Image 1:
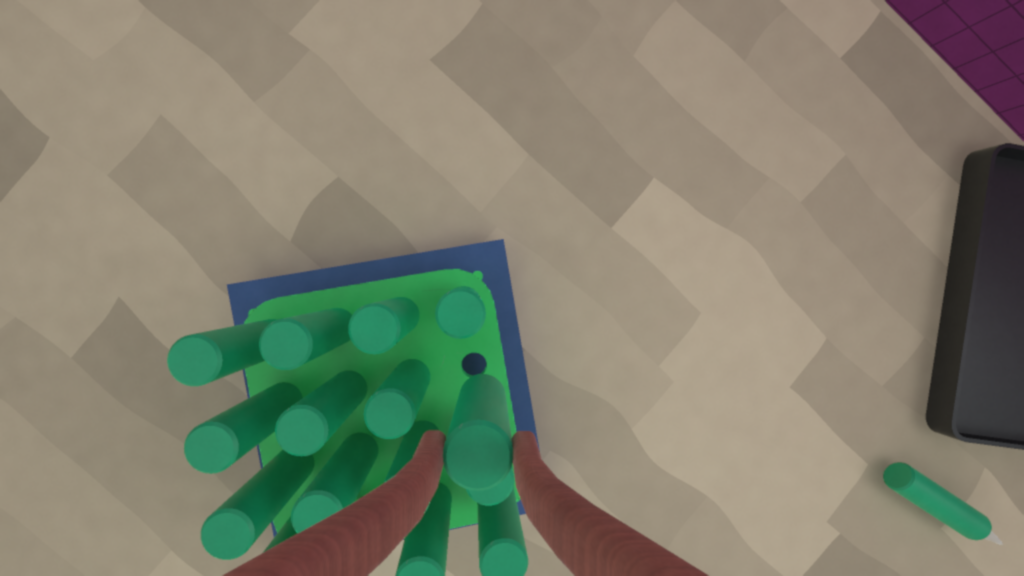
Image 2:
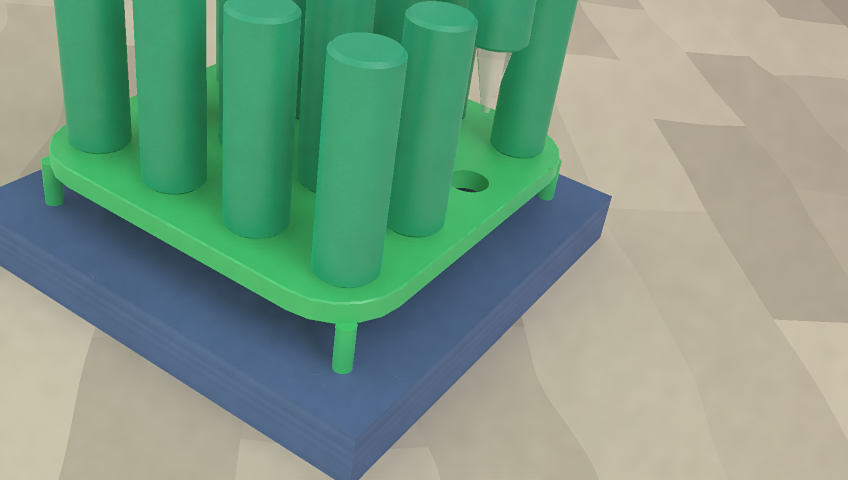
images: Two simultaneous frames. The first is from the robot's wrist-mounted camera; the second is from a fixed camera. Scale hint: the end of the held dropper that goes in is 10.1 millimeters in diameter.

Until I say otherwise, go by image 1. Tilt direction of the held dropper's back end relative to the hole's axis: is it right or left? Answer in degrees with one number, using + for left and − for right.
2.5
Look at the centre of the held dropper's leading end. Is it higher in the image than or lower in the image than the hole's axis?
Lower
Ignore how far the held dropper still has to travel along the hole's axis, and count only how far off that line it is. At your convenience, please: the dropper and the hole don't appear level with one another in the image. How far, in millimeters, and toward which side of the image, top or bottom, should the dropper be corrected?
Toward the top, 3 mm
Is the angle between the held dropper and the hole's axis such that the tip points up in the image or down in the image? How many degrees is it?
0.9 deg down
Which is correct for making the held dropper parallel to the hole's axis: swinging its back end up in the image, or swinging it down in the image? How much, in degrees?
0.9 deg down
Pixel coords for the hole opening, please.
(474, 365)
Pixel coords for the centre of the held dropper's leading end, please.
(483, 384)
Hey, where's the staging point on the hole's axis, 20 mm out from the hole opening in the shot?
(474, 374)
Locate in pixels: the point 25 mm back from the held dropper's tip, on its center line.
(482, 400)
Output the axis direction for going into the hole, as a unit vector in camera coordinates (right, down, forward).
[-0.08, -0.01, 1.00]
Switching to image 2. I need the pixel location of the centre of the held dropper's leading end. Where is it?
(485, 111)
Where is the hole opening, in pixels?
(468, 181)
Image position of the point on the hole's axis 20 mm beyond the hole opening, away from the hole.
(479, 118)
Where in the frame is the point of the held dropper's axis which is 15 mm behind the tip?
(493, 58)
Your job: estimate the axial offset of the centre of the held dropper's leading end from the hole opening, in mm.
25
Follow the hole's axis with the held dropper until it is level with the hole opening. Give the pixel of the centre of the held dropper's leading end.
(470, 190)
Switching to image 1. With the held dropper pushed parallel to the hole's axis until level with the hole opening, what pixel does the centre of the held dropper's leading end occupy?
(481, 372)
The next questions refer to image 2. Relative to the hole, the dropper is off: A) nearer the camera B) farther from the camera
A
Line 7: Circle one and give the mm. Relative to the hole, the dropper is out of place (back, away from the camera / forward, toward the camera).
Forward, toward the camera, 5 mm
